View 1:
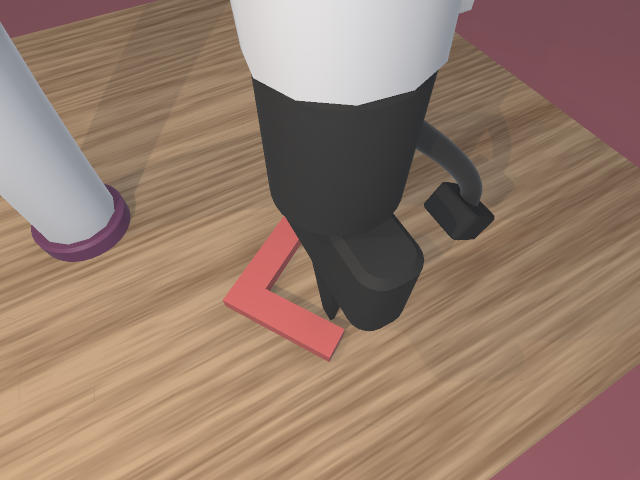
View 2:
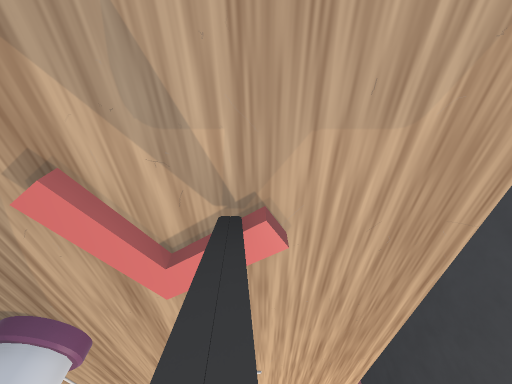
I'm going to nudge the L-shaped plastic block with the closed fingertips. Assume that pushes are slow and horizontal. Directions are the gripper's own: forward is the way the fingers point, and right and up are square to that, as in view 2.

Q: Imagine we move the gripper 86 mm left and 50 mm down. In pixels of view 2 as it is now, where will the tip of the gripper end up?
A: [118, 270]

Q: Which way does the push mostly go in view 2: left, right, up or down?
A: left

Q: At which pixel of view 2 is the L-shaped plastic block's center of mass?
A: [166, 247]

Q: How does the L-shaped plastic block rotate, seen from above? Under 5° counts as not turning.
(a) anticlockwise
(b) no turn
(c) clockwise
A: b

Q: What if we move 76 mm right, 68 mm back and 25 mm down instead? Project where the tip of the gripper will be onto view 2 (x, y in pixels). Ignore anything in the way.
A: [402, 372]

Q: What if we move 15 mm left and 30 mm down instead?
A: [211, 251]
